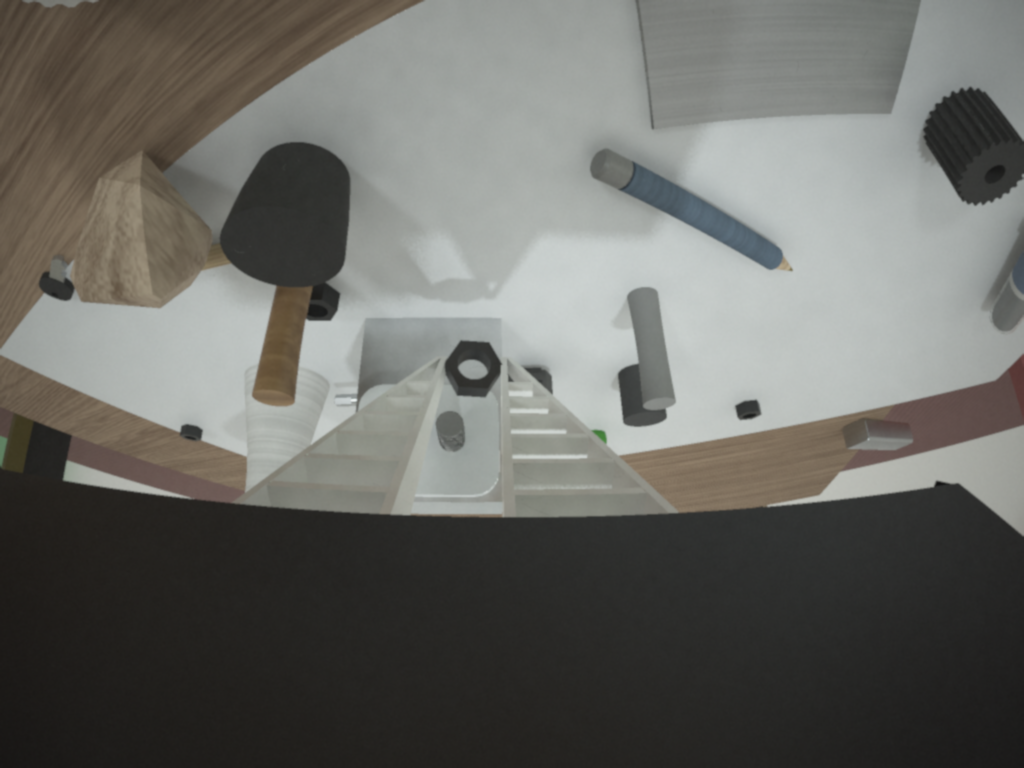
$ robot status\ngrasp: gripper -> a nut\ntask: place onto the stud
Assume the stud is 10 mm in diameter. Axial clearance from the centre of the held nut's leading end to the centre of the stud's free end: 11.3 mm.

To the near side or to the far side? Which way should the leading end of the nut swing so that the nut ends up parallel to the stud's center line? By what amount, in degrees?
near side, 3°
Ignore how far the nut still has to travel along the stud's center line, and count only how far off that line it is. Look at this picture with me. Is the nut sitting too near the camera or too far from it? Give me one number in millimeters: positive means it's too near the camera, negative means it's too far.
-13 mm
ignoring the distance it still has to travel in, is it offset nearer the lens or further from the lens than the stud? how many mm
further from the lens, 13 mm
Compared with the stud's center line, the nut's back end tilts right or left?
right
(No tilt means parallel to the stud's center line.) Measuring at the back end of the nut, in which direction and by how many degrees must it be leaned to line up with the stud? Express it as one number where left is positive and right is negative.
+5°
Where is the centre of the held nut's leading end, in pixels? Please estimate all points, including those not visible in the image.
(472,374)
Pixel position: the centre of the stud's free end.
(449,423)
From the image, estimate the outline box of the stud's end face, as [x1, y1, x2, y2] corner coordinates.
[435, 410, 463, 437]
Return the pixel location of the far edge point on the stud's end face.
(448,410)
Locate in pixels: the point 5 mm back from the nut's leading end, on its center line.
(473,368)
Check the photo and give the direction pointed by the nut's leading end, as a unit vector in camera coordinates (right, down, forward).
[-0.15, 0.36, 0.92]
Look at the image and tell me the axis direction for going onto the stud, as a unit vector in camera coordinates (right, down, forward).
[-0.06, 0.40, 0.92]
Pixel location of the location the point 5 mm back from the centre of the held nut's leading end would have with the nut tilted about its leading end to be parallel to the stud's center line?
(472,367)
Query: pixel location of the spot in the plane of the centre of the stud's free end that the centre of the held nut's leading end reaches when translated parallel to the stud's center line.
(472,387)
